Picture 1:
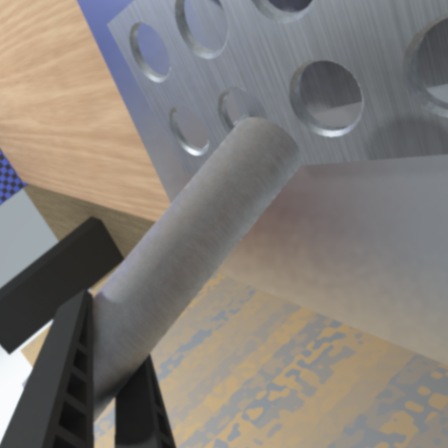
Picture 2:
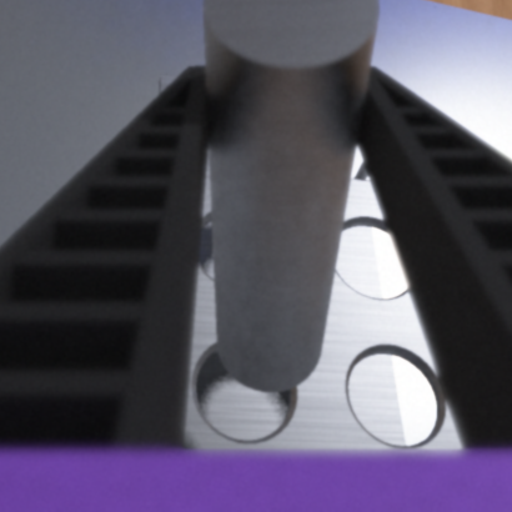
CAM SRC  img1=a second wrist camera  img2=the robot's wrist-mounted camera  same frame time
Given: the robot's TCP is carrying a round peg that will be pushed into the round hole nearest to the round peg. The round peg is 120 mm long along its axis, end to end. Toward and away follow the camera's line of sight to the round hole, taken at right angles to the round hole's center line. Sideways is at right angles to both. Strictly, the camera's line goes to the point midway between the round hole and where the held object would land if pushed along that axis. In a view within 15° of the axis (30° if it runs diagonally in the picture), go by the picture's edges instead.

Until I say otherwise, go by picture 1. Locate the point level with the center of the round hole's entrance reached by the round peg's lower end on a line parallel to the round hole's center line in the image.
(323, 99)
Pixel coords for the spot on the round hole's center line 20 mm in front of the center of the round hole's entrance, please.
(288, 129)
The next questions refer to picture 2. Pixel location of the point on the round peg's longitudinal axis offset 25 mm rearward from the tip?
(272, 293)
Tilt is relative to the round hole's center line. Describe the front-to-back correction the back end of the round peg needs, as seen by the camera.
Leaning away from the camera
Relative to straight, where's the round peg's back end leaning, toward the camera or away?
It's leaning toward the camera.
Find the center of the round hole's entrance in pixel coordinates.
(245, 387)
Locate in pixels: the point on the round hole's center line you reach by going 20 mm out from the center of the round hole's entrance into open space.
(260, 358)
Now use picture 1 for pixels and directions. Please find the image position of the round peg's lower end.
(266, 147)
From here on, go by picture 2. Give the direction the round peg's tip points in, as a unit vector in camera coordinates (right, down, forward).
[0.00, 0.67, 0.74]
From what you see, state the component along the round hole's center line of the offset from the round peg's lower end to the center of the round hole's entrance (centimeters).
3.11 cm
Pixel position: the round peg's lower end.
(269, 340)
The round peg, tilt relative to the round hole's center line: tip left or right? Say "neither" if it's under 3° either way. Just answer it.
right
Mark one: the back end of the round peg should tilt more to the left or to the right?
right
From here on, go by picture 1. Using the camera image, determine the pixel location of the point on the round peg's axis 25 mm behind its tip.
(224, 198)
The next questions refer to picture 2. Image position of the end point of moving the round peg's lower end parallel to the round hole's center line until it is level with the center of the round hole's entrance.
(244, 386)
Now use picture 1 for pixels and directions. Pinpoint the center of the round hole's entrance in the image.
(323, 99)
